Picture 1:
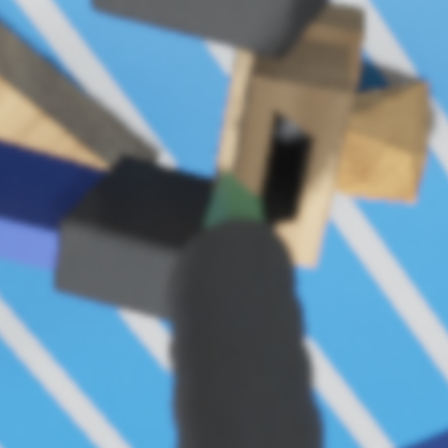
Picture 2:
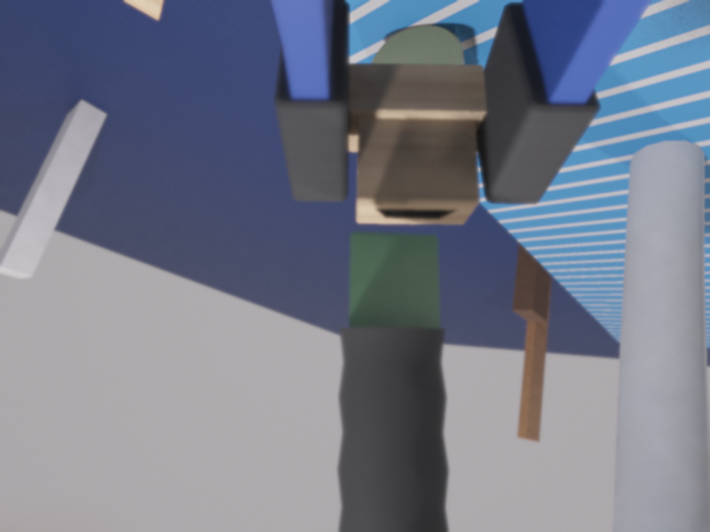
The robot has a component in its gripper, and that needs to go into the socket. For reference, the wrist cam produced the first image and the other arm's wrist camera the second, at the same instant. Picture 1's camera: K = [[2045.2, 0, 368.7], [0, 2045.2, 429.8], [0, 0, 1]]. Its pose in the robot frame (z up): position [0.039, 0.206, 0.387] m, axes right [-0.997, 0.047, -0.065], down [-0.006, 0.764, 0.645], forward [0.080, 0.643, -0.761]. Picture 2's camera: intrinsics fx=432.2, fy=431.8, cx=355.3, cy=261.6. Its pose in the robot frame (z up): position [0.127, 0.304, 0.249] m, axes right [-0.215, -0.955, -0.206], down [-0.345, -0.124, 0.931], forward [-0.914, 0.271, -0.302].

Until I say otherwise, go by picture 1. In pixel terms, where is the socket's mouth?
(284, 176)
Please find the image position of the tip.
(224, 229)
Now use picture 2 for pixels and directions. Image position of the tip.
(391, 236)
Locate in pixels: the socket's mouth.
(414, 214)
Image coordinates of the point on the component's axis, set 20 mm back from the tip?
(392, 375)
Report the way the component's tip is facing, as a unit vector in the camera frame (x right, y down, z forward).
[0.01, -0.98, 0.17]
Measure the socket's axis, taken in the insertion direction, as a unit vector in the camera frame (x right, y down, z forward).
[0.01, -0.97, 0.26]
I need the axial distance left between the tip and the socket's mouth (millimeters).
5.5
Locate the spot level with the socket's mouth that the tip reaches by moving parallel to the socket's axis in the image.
(391, 201)
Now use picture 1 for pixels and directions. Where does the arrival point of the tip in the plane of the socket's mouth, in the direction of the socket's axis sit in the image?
(226, 207)
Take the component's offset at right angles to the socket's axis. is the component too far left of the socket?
yes
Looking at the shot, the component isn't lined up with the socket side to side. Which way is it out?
Left
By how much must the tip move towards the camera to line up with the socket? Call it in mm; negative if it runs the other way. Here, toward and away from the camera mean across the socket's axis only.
+3.7
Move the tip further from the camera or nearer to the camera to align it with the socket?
Nearer
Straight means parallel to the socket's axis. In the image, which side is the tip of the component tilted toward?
Left
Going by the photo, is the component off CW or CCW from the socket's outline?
It's off 7° CW.
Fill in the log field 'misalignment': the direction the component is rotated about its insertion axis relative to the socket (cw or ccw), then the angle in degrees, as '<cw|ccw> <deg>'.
cw 7
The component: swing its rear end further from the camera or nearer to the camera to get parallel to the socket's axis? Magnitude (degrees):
0°
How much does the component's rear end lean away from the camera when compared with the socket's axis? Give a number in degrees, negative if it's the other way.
0
